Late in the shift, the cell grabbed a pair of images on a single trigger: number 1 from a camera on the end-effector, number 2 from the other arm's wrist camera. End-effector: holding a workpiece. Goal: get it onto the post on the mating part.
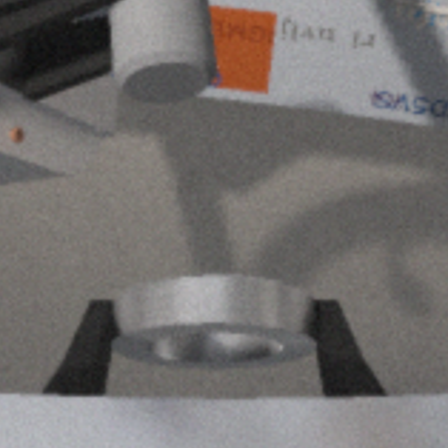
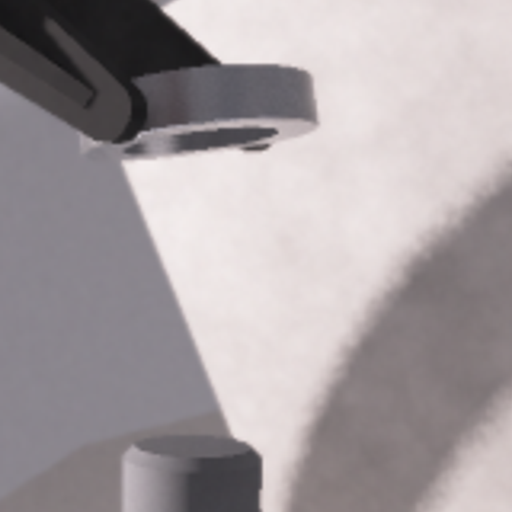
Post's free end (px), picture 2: [193, 445]
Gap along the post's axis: 53.4 mm
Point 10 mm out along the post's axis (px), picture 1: [170, 122]
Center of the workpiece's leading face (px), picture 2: [200, 141]
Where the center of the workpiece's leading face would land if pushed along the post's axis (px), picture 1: [188, 76]
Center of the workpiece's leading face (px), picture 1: [214, 306]
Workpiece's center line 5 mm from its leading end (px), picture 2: [197, 114]
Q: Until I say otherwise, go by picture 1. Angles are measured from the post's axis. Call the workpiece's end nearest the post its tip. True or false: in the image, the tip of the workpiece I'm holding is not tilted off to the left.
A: True
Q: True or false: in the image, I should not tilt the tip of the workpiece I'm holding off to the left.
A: False
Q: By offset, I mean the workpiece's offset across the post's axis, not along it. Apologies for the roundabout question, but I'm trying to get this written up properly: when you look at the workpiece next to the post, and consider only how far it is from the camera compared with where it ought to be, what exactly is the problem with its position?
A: It's too close to the camera
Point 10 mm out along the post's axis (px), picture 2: [194, 388]
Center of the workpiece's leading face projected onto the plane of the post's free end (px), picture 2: [195, 439]
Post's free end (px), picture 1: [166, 83]
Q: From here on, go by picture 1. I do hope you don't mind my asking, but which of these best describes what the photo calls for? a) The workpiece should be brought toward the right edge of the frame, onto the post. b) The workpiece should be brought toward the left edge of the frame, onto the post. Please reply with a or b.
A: b
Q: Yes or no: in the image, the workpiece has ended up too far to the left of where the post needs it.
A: No
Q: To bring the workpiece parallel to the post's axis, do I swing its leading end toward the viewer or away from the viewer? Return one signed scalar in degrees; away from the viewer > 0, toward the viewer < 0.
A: -6.2
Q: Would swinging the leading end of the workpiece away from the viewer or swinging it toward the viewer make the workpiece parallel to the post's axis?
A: Toward
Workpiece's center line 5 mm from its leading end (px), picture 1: [214, 329]
